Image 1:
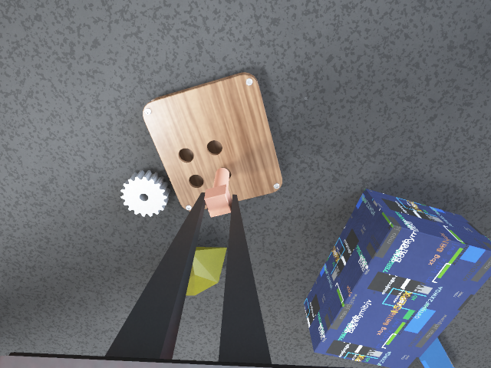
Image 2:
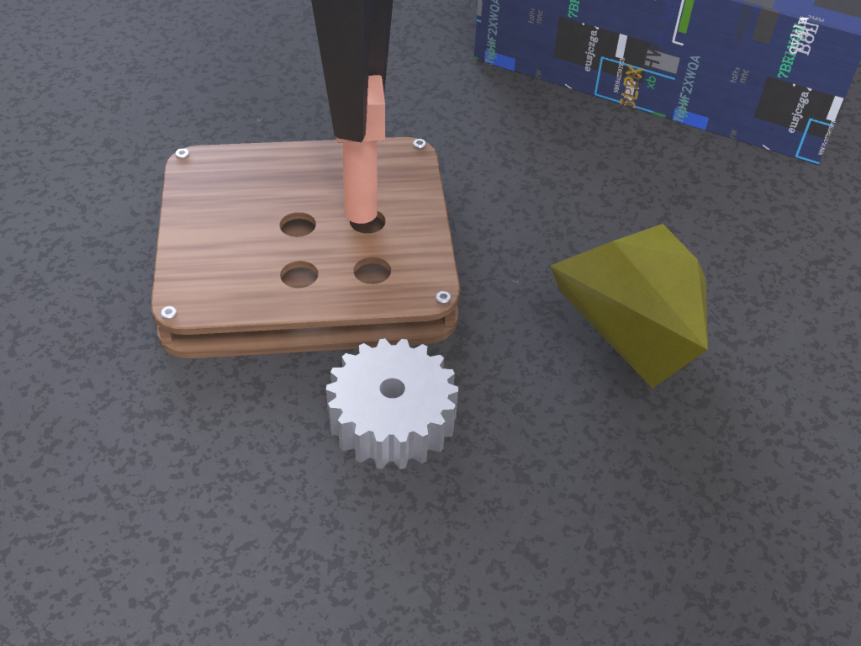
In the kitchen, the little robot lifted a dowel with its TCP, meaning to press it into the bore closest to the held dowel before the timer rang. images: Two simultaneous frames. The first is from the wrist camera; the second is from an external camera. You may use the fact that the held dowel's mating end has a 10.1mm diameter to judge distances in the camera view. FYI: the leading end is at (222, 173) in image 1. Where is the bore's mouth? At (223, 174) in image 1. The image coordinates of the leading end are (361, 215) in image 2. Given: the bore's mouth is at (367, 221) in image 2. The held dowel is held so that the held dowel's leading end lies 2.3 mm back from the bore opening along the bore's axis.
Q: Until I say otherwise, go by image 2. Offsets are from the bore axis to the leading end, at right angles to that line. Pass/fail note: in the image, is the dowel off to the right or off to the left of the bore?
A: Off to the left
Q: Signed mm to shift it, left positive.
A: -2.0 mm
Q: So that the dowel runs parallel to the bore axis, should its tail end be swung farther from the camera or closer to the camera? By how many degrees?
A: 0 degrees
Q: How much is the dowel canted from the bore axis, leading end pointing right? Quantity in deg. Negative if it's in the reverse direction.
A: 0
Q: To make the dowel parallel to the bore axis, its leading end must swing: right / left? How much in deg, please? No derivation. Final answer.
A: 0 degrees
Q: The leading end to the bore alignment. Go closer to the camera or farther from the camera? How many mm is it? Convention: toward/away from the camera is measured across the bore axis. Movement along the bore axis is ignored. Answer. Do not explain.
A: farther, 0.1 mm
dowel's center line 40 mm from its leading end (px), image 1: (218, 200)
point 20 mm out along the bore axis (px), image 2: (366, 171)
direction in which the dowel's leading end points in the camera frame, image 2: [-0.04, 0.67, 0.74]
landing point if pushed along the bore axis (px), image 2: (361, 221)
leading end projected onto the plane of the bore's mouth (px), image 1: (222, 172)
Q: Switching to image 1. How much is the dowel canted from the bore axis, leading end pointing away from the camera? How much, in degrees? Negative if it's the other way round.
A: 0
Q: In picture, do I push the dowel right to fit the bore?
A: Yes
